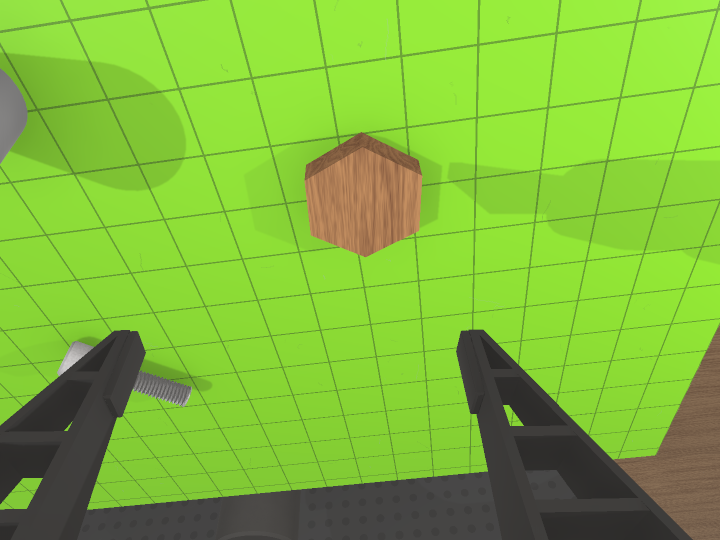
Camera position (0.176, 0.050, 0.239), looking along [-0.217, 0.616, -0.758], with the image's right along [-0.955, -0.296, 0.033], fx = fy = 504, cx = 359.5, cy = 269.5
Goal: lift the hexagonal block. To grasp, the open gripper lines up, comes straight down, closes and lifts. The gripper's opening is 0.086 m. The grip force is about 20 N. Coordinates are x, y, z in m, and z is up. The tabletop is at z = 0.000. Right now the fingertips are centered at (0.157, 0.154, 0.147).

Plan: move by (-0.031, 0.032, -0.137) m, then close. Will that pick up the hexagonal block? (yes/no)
yes
